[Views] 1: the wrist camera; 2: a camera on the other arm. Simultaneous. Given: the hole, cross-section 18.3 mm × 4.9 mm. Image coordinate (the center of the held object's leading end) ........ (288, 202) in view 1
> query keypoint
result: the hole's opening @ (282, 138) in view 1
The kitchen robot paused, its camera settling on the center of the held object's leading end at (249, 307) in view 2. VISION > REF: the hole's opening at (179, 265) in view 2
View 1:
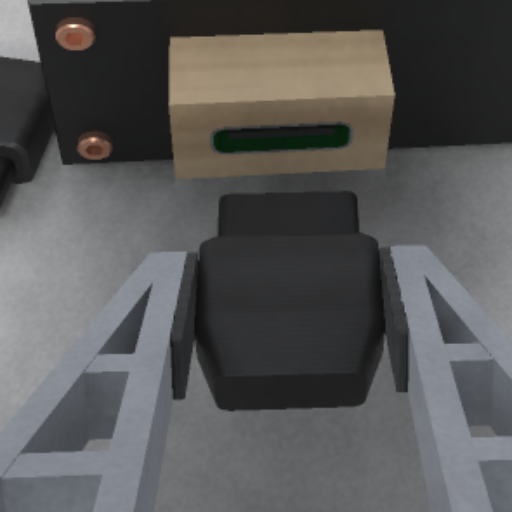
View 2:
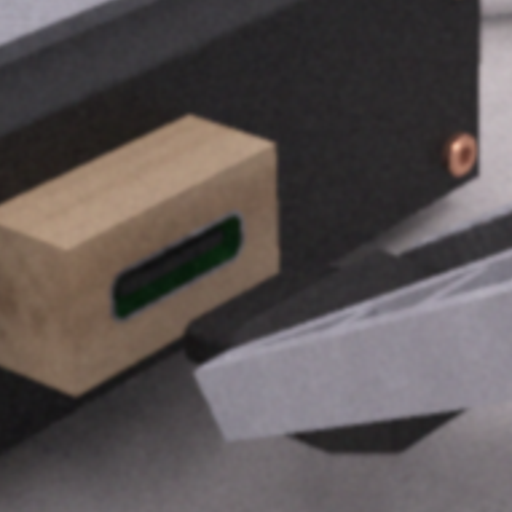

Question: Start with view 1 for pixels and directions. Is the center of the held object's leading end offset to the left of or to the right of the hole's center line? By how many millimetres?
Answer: 0.1 mm right
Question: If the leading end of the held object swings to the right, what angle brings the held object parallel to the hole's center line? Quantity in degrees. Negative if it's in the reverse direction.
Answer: -3
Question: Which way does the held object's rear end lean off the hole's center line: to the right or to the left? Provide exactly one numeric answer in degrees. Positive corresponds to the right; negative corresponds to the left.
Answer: -3
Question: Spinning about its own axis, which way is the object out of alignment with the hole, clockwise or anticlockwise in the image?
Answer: It's out anticlockwise.
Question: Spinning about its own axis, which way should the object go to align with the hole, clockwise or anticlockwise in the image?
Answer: It should go clockwise.
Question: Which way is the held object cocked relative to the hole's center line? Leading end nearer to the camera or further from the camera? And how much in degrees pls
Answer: 2° further
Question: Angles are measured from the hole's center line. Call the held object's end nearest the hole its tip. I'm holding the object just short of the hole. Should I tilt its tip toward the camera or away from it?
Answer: Toward the camera.
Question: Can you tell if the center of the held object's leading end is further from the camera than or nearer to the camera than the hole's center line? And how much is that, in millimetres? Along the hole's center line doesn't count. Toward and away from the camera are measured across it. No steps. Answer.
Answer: 2.0 mm further
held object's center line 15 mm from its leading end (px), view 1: (289, 304)
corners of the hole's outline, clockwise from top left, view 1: (213, 129), (350, 123), (348, 146), (214, 152)
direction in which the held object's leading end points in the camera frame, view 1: [-0.05, -0.68, 0.74]
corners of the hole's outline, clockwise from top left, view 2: (111, 278), (240, 210), (242, 253), (114, 323)
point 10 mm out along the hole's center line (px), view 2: (255, 293)
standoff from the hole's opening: 8.9 mm
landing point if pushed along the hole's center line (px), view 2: (181, 282)
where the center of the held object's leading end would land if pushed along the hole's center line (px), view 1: (283, 147)
